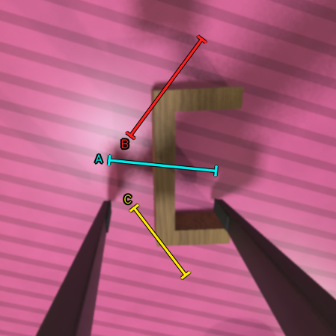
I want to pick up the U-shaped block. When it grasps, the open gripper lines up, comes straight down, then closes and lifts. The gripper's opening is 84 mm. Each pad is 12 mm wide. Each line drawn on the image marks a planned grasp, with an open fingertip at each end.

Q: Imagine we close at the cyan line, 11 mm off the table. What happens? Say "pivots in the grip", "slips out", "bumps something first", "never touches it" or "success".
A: success
